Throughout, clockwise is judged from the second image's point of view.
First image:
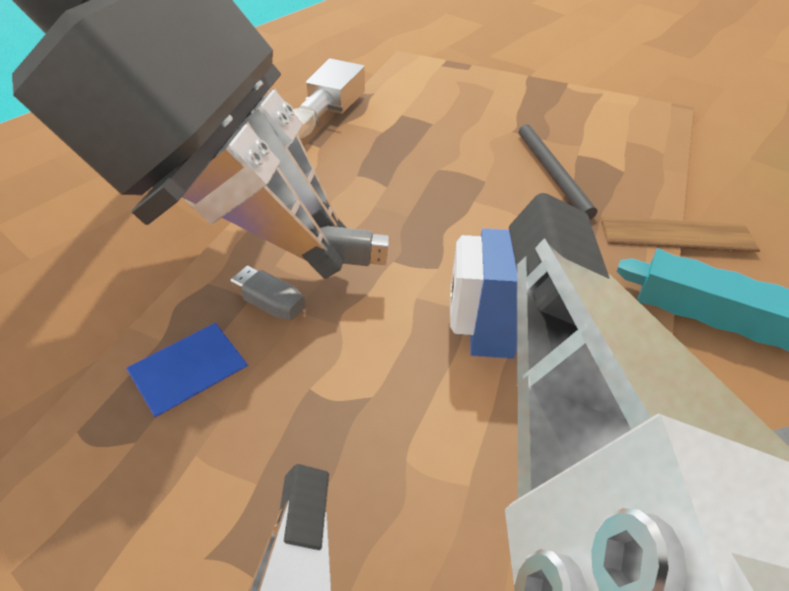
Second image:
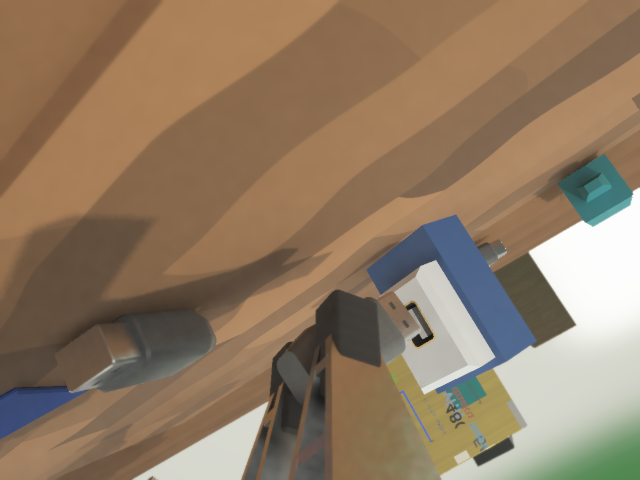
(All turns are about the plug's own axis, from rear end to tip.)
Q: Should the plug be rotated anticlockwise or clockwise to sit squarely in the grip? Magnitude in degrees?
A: 2 degrees anticlockwise
